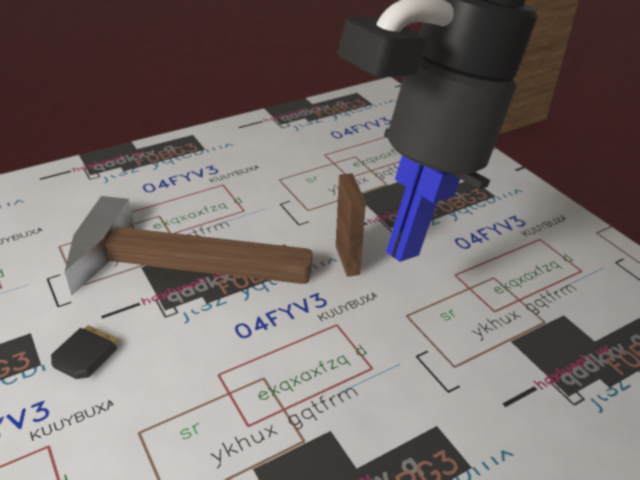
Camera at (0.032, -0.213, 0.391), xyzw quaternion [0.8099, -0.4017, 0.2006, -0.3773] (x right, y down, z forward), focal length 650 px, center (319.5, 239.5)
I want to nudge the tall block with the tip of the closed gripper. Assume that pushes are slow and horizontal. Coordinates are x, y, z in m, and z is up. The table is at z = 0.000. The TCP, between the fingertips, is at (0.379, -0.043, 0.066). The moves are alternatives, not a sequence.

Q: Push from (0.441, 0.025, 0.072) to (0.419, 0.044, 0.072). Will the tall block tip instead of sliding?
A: Yes.

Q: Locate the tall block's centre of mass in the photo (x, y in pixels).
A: (349, 225)

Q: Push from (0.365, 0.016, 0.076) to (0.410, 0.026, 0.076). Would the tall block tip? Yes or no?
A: Yes

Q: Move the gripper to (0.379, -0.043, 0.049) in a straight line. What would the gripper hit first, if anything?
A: Nothing

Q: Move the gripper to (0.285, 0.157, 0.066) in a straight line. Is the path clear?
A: Yes.
